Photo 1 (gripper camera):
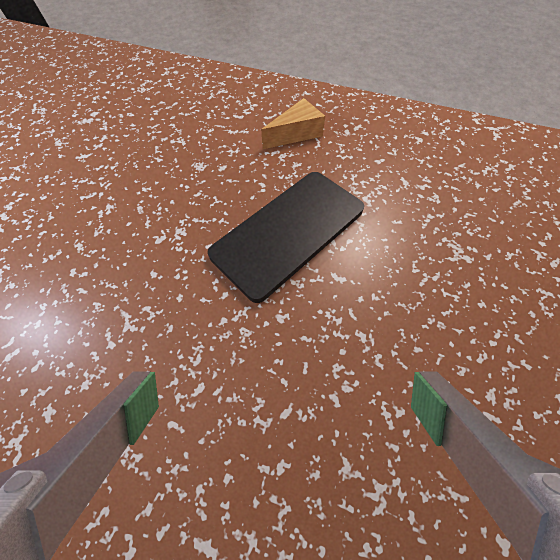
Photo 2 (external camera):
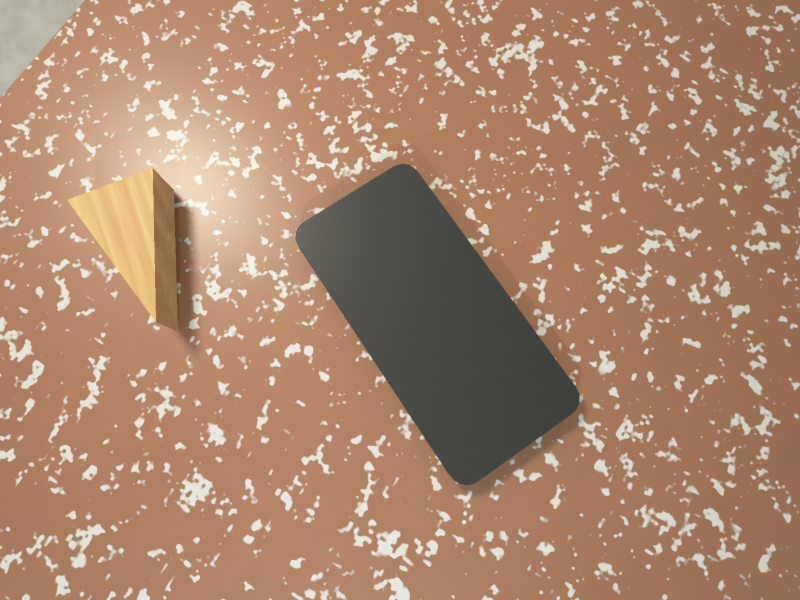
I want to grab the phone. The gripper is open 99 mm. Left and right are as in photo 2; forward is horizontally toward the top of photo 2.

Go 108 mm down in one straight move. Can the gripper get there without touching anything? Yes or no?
No
